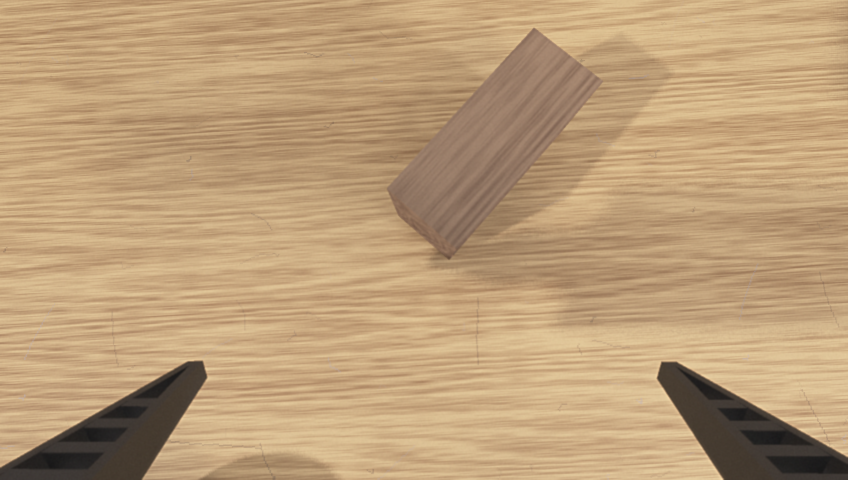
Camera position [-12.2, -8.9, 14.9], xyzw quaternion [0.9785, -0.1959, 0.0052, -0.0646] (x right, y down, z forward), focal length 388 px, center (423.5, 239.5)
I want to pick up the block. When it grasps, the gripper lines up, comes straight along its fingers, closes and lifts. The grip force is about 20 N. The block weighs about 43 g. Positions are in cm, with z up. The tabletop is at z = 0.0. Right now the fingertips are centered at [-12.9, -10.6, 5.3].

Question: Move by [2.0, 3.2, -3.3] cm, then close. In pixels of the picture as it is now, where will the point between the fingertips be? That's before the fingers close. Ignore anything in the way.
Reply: [448, 235]

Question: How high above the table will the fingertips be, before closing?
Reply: 2.0 cm

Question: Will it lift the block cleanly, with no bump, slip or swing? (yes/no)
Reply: no
